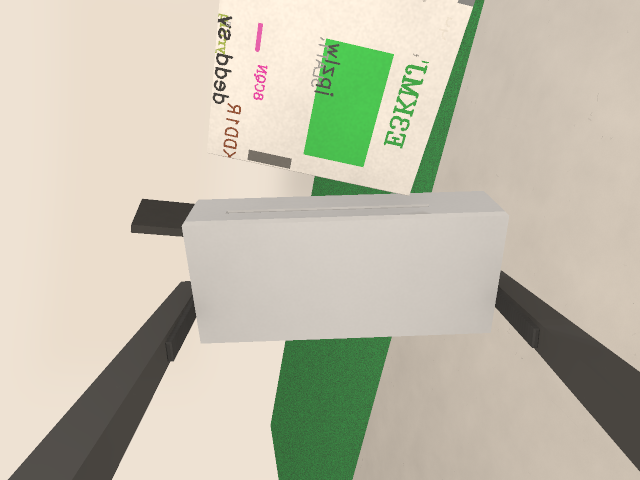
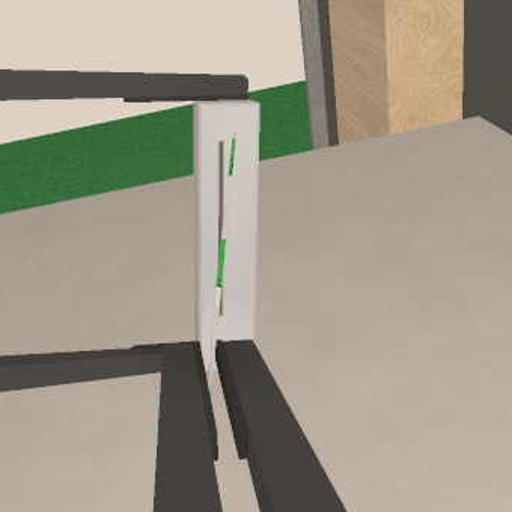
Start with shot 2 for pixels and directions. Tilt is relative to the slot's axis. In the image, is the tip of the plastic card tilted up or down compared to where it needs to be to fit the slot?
up
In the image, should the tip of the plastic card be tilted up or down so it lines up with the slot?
down
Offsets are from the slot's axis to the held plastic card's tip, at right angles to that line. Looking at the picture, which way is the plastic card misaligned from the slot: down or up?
Up
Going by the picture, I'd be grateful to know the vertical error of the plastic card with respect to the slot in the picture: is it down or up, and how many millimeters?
Up, 4.9 mm
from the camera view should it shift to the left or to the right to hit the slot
to the left
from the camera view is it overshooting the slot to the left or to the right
to the right
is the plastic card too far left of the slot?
no
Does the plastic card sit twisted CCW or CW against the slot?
It sits twisted 4° CW.
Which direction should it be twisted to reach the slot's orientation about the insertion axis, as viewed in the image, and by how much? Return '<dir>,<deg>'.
counterclockwise,4
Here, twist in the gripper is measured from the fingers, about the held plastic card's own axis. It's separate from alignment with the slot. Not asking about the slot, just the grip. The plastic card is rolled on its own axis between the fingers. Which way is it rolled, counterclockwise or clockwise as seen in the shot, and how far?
Clockwise, 5°
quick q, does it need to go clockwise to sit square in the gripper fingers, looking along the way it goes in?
no
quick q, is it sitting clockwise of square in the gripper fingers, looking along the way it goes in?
yes
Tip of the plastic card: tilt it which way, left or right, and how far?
7° to the left
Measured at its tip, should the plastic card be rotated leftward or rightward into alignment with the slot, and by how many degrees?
Leftward, 7°
